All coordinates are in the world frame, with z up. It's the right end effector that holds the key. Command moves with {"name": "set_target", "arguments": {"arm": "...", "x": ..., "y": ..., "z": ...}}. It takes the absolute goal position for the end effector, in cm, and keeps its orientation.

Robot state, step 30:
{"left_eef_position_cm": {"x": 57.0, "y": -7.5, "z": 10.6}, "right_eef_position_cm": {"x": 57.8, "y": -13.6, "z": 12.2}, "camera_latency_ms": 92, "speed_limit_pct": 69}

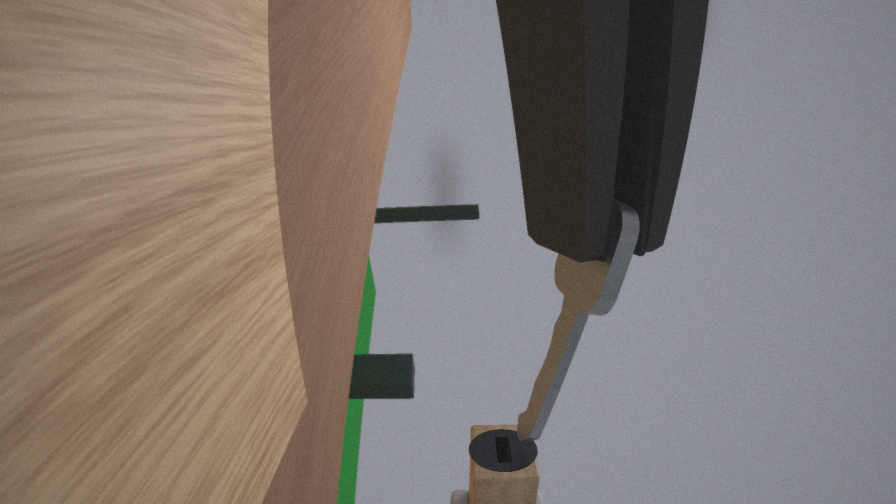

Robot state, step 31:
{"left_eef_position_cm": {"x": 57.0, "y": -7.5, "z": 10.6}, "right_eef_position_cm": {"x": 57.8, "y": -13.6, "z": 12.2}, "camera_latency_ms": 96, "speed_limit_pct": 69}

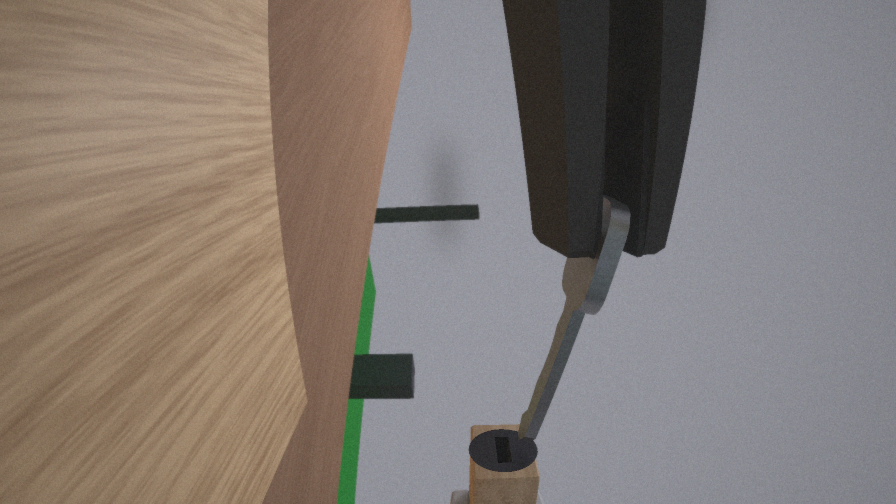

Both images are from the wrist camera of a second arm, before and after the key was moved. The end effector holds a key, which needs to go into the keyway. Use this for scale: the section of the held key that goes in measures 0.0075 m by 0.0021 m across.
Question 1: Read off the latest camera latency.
96 ms
